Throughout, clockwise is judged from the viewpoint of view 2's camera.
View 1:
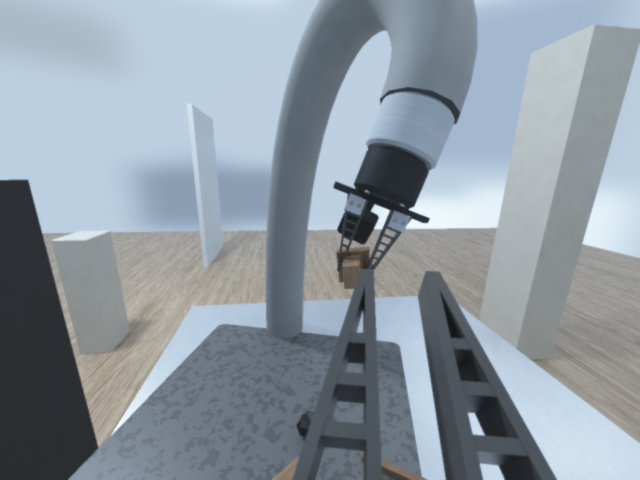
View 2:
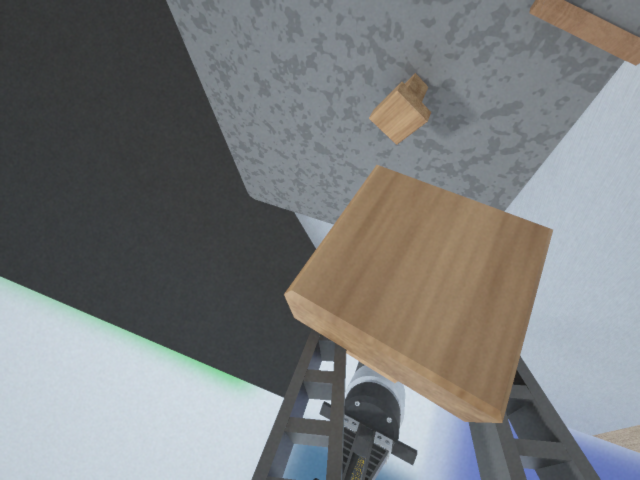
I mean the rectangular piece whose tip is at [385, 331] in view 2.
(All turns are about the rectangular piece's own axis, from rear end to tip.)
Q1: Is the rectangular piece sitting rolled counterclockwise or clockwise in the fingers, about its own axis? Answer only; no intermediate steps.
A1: Clockwise
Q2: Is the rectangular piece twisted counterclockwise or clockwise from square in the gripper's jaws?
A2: Clockwise
